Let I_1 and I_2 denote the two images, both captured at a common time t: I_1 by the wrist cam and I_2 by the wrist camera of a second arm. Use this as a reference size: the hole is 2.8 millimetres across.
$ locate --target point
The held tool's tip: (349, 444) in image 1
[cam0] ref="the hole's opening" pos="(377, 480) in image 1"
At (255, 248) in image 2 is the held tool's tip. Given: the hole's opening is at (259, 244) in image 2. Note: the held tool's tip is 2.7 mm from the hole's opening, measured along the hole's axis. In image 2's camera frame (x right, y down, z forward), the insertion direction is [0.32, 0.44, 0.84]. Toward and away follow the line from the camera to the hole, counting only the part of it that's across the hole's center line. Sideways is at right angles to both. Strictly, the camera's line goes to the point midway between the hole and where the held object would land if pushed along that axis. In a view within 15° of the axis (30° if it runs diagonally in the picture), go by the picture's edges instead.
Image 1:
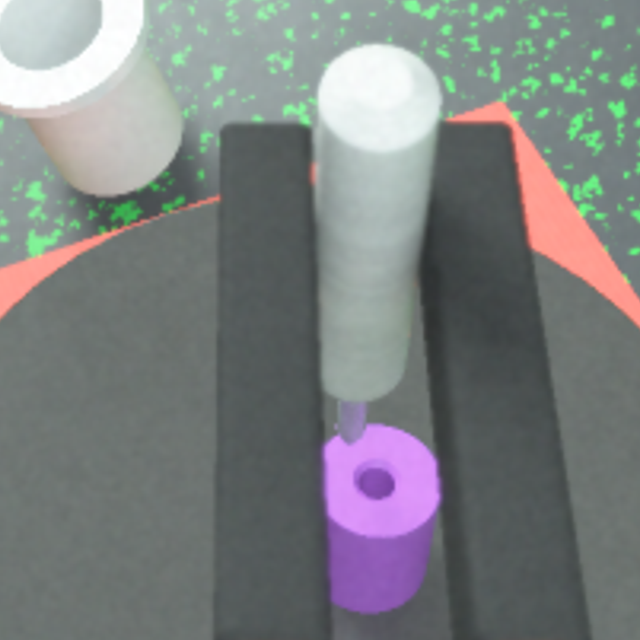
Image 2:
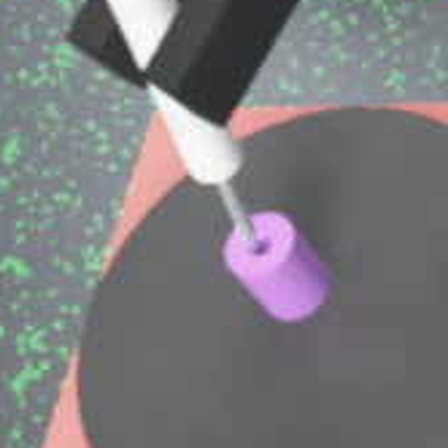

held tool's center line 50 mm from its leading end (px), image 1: (377, 124)
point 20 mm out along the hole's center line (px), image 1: (399, 328)
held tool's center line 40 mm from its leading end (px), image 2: (152, 21)
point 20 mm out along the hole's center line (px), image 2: (187, 159)
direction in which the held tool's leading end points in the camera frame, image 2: [0.18, 0.57, 0.81]
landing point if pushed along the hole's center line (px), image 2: (264, 259)
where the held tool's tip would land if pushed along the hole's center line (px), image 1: (347, 463)
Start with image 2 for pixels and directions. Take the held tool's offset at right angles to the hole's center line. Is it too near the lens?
Yes
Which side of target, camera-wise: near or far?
Near.
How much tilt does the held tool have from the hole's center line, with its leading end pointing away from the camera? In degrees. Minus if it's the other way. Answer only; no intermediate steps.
-1
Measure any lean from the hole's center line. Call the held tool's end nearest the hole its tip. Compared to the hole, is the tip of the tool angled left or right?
Left.
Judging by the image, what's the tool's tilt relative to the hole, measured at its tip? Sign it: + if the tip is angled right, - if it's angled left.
-11°
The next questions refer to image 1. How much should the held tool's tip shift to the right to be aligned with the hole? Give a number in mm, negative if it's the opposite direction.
2.5
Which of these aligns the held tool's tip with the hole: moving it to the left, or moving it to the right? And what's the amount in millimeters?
right, 2.5 mm
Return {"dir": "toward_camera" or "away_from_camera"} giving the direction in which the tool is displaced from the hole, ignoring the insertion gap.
{"dir": "away_from_camera"}
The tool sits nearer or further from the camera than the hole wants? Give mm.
Further, 1.1 mm.
